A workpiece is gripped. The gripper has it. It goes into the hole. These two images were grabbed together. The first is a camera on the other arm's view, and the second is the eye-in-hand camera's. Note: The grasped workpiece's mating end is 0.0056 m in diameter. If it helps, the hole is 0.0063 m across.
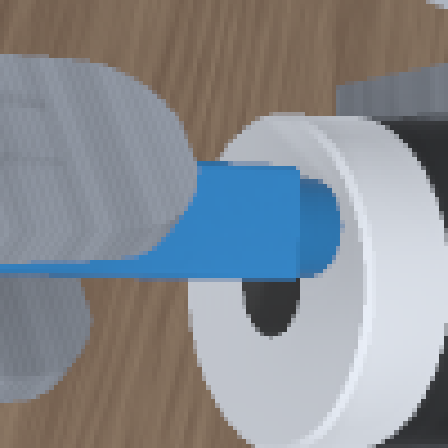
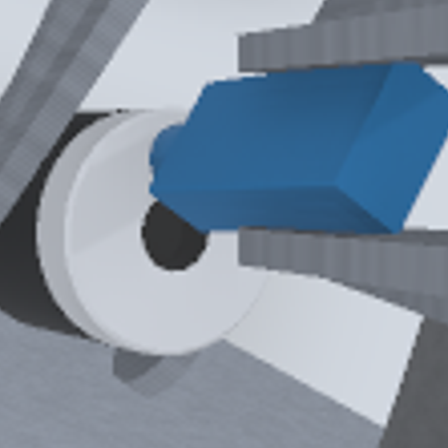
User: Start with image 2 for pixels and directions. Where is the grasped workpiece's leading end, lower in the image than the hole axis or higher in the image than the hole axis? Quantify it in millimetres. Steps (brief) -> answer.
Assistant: Tip at [178, 159], hole at [175, 232]
Gap along the axis ≈ 0.2 mm
Pushed straight in, it lands at [177, 159]
Its miss has a component of 73.0 px toward the top of the picture
Scale that way ≈ 12.57 px/mm
Offset = 73.0 / 12.57 = 5.8 mm
Final answer: 5.8 mm higher

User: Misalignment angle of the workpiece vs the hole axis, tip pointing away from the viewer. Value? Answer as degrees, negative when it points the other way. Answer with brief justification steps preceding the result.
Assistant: If it were straight, the workpiece would be seen about 27° from end-on
It's seen about 27° from end-on
Its tail end leans 27 - 27 = 0°
Final answer: 0

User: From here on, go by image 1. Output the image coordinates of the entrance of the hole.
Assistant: [271, 283]

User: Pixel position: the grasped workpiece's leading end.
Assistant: [314, 227]

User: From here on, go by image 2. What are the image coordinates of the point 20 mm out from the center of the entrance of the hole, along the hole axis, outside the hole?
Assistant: [301, 243]

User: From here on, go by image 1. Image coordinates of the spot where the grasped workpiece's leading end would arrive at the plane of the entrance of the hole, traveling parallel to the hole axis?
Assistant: [317, 227]
